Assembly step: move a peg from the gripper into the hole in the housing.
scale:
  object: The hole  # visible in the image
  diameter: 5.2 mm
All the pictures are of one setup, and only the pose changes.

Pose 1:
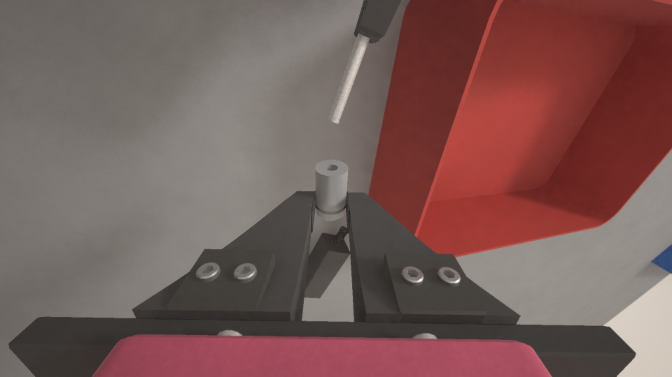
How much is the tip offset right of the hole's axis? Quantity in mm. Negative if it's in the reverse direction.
0.2
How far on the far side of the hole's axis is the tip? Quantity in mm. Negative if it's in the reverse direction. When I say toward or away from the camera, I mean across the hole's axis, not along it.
5.0
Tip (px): (333, 121)
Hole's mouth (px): (331, 167)
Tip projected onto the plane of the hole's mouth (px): (332, 161)
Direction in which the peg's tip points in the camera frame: [-0.34, 0.86, 0.37]

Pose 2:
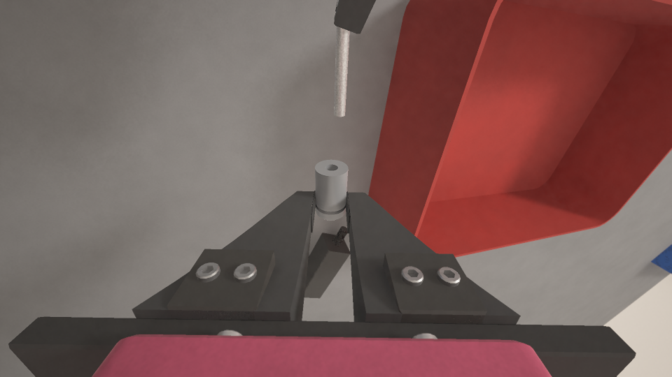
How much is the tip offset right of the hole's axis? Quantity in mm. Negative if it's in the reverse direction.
2.4
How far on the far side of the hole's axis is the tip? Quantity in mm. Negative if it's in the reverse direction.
5.7
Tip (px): (339, 114)
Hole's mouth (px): (331, 167)
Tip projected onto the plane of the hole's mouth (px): (337, 161)
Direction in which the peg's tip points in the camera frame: [-0.03, 0.82, 0.58]

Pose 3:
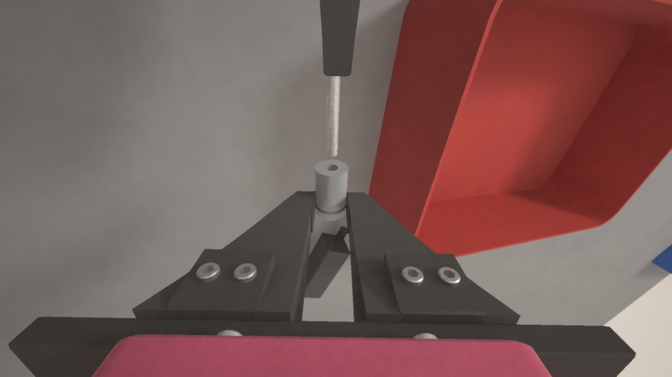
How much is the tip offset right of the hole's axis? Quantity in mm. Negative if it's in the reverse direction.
0.0
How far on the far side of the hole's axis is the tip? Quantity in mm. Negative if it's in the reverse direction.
0.0
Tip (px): (331, 153)
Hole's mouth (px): (331, 167)
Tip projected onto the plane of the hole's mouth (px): (331, 167)
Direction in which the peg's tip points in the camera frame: [-0.03, 0.83, 0.56]

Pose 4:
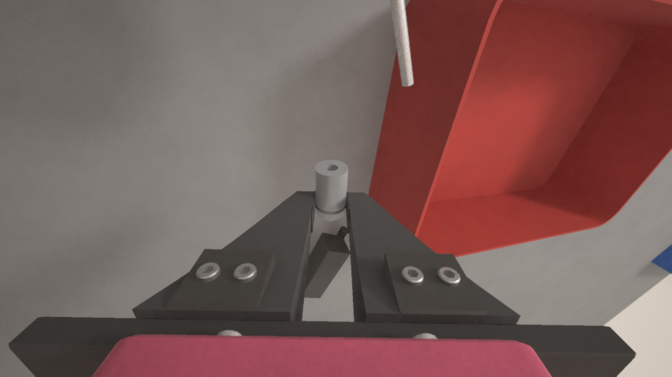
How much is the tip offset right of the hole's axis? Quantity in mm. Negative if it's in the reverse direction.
26.0
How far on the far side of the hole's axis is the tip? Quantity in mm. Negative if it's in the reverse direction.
14.9
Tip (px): (407, 84)
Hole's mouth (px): (331, 167)
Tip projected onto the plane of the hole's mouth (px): (395, 156)
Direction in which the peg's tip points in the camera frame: [0.30, 0.74, 0.60]

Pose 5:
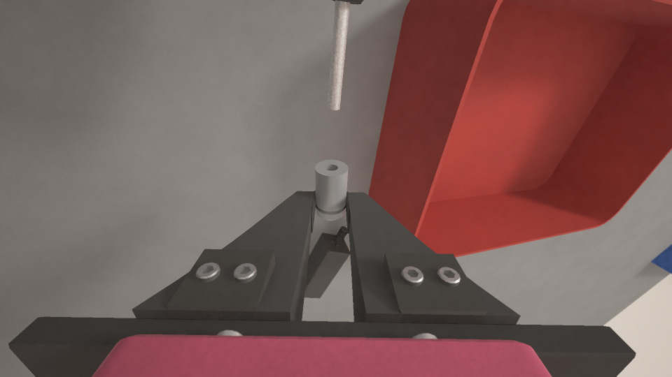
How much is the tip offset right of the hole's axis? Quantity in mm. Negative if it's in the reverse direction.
0.2
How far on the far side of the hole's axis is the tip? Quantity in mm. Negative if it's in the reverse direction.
-2.1
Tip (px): (333, 108)
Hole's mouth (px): (331, 167)
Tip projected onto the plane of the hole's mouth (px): (332, 170)
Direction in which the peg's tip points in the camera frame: [-0.09, 0.85, 0.53]

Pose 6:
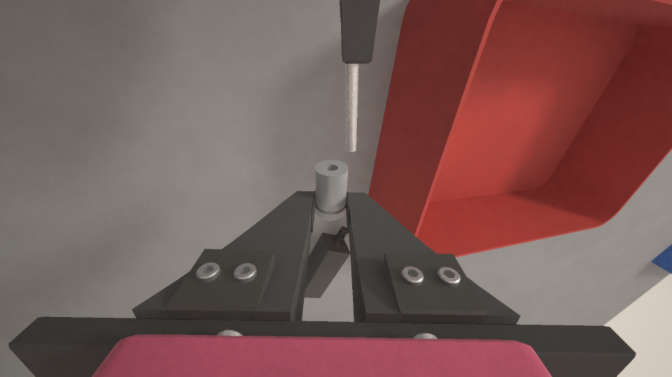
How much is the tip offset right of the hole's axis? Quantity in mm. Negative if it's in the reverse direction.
7.0
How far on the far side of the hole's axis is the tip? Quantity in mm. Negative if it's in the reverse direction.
-2.7
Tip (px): (350, 149)
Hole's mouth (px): (331, 167)
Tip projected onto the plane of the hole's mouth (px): (349, 171)
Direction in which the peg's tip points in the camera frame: [0.02, 0.86, 0.52]

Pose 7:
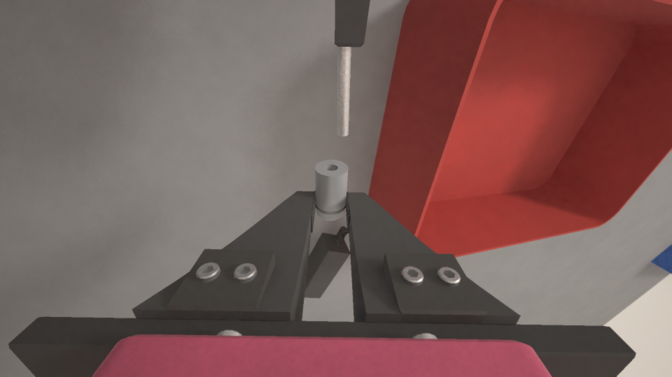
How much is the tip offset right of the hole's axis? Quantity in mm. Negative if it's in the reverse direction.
3.9
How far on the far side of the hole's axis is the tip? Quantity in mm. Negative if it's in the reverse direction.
1.3
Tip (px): (342, 134)
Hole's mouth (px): (331, 167)
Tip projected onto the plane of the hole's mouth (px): (341, 166)
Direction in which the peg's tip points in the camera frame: [0.00, 0.81, 0.58]

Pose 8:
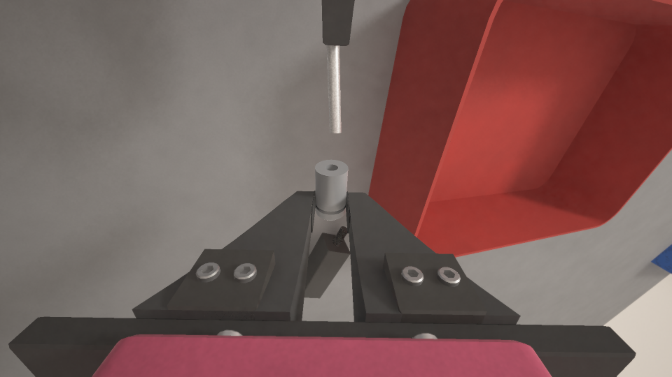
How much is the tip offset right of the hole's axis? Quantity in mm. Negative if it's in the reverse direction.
1.1
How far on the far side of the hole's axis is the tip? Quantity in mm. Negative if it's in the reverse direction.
-0.5
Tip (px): (335, 132)
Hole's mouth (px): (331, 167)
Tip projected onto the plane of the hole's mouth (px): (334, 168)
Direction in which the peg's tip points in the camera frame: [0.03, 0.95, 0.32]
